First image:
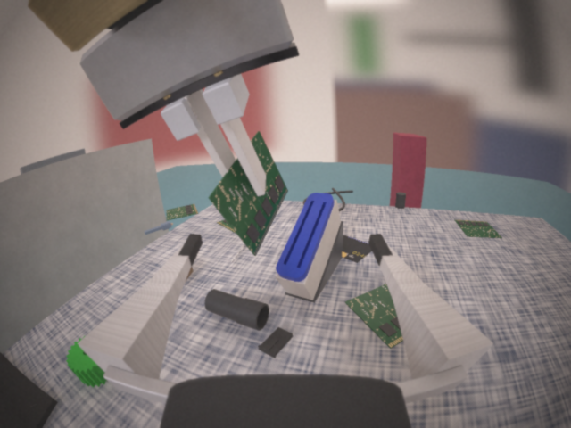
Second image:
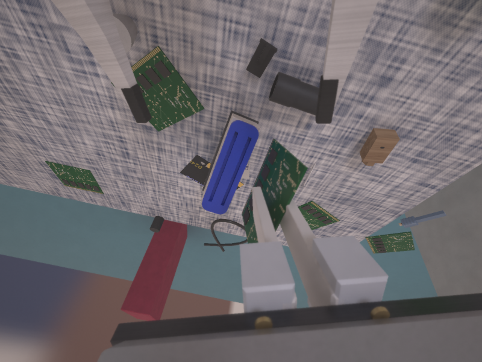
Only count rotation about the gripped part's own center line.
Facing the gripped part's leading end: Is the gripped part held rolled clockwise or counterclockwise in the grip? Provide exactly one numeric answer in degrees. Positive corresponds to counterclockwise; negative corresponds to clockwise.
24
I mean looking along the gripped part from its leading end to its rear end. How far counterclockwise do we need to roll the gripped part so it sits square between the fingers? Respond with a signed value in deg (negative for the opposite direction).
-24
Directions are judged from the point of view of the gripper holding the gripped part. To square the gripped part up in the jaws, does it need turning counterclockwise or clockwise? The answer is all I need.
counterclockwise
